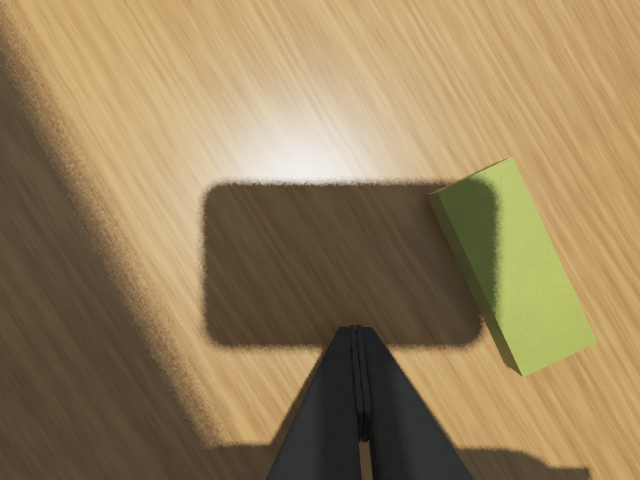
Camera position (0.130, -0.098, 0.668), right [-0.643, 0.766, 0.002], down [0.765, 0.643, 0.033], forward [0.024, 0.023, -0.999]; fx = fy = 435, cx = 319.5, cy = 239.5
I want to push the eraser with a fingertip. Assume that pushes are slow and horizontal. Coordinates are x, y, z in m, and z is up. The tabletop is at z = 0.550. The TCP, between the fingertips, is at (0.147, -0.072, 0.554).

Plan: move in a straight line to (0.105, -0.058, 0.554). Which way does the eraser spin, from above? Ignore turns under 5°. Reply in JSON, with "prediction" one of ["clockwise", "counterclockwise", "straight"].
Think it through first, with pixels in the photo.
The push goes from (354, 338) to (497, 253).
In the photo, it goes mostly right.
The center of mass is at (508, 265).
The push's line passes above the center of mass.
Pushing right, above the center of mass, turns it clockwise.
Answer: {"prediction": "clockwise"}

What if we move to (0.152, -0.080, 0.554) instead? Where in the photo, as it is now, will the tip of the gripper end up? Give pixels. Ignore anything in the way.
(317, 333)

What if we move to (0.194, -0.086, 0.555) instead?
(196, 441)
